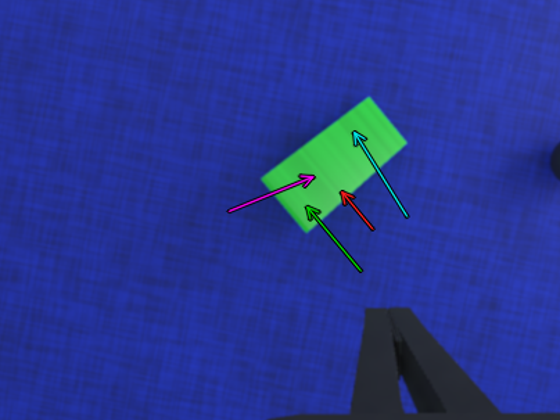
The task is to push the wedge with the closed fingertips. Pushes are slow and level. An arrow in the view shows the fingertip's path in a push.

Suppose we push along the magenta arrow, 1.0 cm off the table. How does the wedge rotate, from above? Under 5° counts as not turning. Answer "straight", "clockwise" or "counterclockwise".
straight
